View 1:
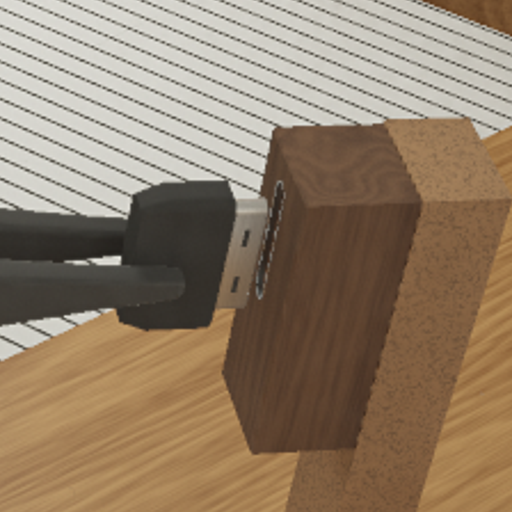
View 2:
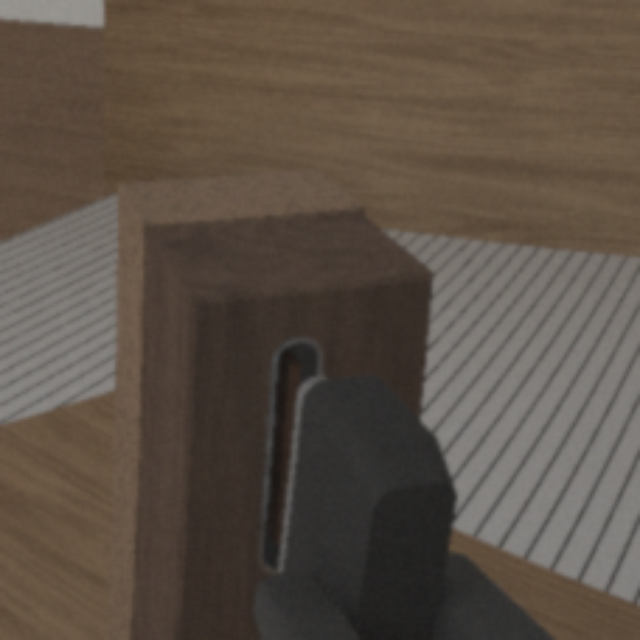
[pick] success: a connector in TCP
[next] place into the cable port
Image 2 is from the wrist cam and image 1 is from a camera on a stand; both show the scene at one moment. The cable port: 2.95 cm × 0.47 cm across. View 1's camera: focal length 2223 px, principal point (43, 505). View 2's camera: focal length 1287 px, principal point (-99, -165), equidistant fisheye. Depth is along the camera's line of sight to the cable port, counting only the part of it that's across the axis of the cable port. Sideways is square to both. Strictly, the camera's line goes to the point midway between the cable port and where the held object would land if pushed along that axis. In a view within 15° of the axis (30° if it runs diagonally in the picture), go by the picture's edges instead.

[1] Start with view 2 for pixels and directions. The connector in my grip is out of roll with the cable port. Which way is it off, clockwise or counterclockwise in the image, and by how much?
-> Clockwise, by 2°.
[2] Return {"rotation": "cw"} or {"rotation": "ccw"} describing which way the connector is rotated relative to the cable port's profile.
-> {"rotation": "cw"}
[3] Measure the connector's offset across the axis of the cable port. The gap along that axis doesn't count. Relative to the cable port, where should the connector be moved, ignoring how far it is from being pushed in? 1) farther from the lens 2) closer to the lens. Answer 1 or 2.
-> 2
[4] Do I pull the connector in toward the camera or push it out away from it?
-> Pull it in toward the camera, 2.8 mm.
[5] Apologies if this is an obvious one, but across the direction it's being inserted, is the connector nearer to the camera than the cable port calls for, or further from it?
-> further
